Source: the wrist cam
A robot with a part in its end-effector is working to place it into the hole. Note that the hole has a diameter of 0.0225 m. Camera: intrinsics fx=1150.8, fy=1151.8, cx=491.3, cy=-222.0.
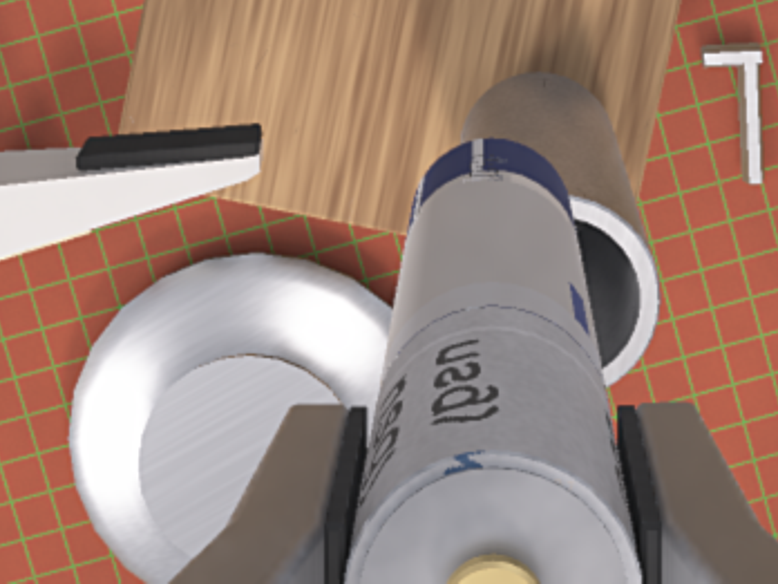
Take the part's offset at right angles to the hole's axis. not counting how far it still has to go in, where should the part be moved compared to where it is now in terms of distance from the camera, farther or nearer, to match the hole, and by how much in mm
farther, 11.8 mm
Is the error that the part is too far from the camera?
No
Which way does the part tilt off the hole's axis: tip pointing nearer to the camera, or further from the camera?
Further
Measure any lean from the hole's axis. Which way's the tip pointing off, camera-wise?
Away from the camera.
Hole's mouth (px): (555, 300)
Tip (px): (491, 217)
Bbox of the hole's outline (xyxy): [469, 216, 640, 383]
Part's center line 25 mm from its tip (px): (492, 305)
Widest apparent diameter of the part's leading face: 161 px
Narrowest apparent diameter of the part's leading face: 159 px
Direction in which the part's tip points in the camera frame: [0.00, 0.00, 1.00]
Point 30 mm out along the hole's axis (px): (571, 442)
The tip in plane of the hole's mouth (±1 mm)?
Yes
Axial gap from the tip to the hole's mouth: 0.6 mm
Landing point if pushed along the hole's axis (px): (491, 215)
